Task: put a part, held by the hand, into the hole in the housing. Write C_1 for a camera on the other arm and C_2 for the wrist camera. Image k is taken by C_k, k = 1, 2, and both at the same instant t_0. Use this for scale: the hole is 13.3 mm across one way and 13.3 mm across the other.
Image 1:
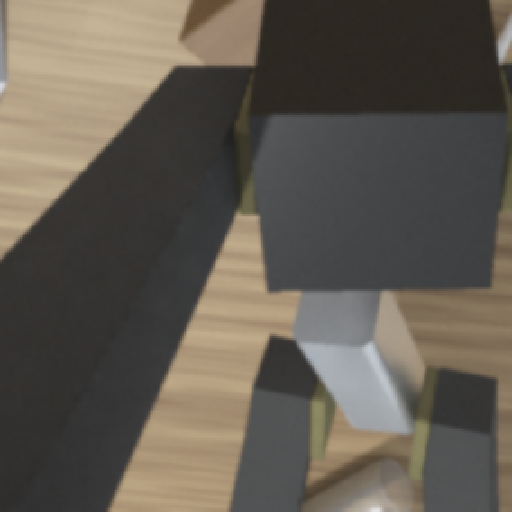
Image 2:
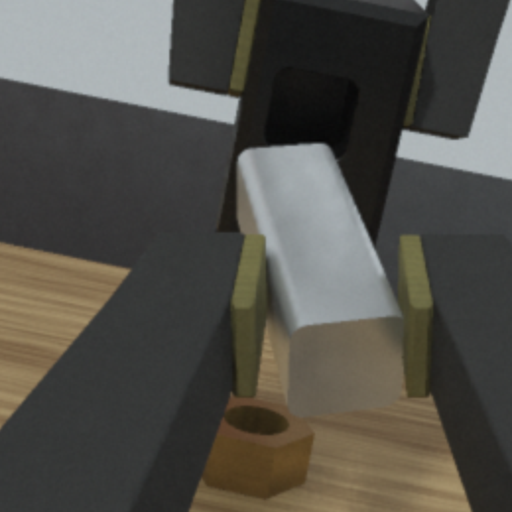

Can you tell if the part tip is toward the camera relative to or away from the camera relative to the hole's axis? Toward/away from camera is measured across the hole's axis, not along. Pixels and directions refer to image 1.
Away

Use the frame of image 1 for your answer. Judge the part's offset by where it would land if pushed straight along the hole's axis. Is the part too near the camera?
No

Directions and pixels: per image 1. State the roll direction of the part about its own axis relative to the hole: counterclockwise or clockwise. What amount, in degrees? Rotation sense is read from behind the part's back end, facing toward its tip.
Counterclockwise, 12°

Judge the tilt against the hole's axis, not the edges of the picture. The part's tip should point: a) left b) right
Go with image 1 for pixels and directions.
b

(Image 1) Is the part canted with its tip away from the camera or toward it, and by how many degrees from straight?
Tip toward the camera, 12°

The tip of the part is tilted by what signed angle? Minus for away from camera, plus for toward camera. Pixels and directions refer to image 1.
+12°

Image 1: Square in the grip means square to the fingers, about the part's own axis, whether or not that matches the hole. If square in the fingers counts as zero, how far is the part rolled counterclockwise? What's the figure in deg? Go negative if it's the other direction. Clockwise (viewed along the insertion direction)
-2
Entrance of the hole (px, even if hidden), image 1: (363, 185)
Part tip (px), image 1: (338, 304)
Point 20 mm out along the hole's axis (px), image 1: (365, 284)
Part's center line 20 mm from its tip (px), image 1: (367, 357)
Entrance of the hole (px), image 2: (311, 115)
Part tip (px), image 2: (284, 187)
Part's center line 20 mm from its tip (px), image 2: (315, 274)
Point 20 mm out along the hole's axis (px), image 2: (317, 149)
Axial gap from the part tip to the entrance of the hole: 29.1 mm
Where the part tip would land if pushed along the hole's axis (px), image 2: (281, 132)
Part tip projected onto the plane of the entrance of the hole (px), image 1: (332, 166)

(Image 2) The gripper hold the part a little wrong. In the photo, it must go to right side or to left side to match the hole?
Right side

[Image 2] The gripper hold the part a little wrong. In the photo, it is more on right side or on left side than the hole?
Left side
